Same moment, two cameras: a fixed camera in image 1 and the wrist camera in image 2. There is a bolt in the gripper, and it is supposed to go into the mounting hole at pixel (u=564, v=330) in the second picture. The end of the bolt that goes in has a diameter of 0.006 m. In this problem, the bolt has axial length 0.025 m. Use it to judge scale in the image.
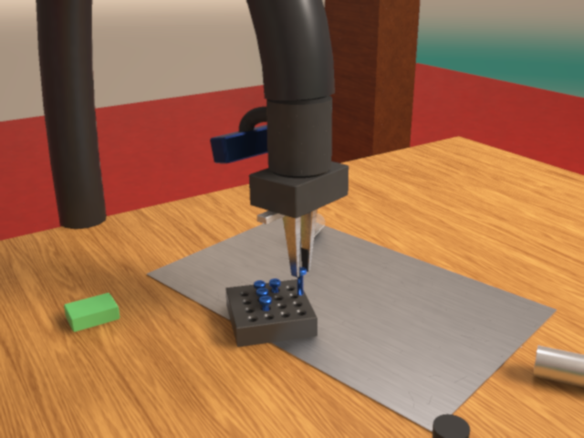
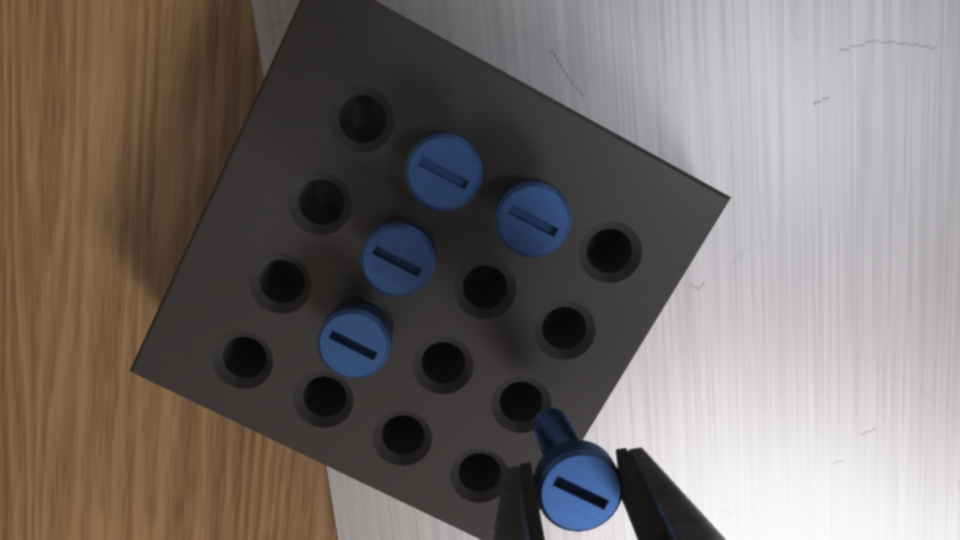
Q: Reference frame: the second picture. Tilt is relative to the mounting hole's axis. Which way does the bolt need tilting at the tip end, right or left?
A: Right
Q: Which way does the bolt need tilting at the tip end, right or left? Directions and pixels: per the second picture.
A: Right
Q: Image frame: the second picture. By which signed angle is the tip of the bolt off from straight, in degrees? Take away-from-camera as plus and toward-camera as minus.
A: +3°
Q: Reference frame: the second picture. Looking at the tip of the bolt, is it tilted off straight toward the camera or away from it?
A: Away
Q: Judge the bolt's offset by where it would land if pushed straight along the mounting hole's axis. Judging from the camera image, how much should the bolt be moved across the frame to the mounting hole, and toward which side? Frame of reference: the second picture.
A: 6.0 mm toward the right
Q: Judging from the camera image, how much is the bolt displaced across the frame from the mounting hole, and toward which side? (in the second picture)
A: 6.0 mm toward the left
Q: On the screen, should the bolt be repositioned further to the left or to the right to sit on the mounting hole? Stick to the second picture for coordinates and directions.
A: It should be repositioned further to the right.
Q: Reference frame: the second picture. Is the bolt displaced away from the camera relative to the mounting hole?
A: Yes
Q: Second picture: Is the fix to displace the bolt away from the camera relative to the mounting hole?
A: No
